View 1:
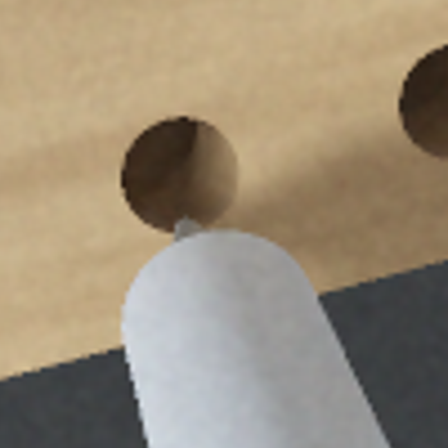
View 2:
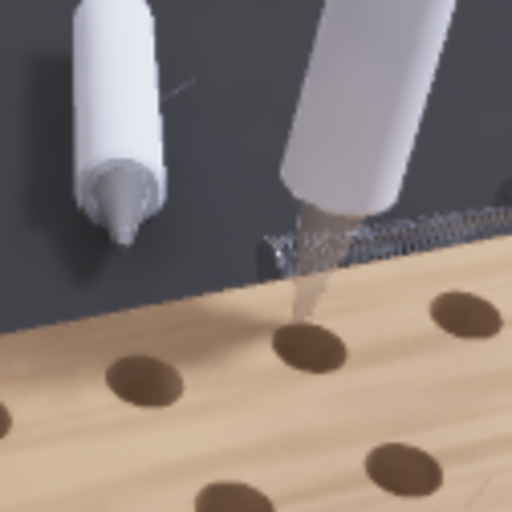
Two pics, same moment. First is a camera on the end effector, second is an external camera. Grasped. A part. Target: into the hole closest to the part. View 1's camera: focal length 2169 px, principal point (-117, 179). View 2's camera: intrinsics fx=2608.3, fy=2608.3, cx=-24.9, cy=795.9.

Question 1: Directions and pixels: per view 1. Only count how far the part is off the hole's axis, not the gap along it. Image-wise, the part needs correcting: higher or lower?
Higher
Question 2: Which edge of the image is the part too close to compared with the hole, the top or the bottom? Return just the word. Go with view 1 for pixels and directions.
bottom
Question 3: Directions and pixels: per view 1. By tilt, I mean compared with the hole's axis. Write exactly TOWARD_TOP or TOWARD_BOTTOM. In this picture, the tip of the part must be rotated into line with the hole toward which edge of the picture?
TOWARD_BOTTOM
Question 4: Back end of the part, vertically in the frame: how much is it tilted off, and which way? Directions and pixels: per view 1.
6°, down
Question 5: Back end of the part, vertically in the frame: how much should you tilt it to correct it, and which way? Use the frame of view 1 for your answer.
6°, up
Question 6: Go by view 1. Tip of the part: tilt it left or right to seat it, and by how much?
Left by 3°
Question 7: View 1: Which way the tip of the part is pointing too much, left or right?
It points too much to the right.
